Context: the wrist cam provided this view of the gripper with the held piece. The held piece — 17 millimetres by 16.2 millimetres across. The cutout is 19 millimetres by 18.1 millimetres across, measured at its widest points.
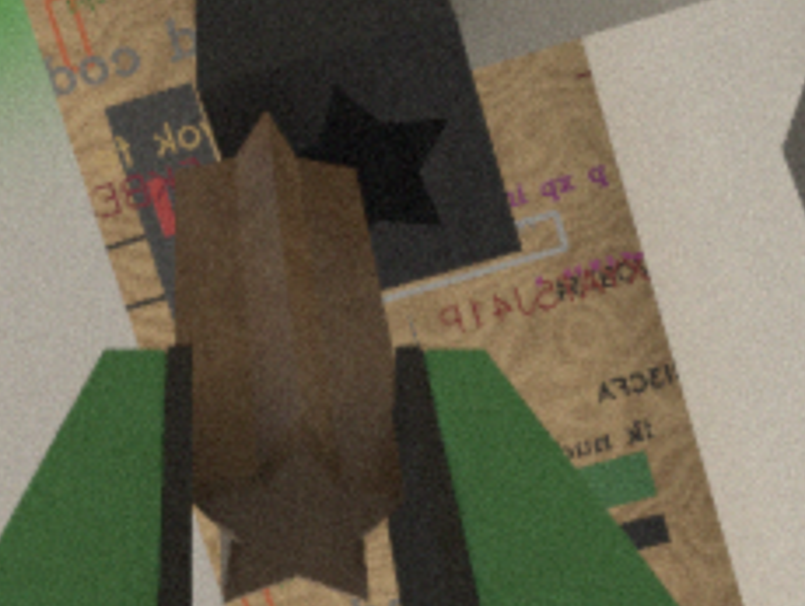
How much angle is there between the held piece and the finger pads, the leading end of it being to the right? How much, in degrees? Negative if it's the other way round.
-0.7
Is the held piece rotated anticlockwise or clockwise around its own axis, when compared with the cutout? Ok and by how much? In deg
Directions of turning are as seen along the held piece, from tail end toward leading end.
clockwise, 17.9°
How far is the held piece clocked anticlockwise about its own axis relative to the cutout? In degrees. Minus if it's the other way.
-17.9
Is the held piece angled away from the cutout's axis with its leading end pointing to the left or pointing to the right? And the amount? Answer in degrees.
0.0°
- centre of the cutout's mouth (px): (363, 173)
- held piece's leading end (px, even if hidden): (264, 192)
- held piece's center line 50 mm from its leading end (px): (297, 510)
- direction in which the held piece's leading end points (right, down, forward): [-0.01, -0.39, 0.92]
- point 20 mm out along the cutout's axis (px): (385, 273)
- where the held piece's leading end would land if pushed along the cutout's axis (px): (263, 176)
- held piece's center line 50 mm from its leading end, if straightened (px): (297, 510)
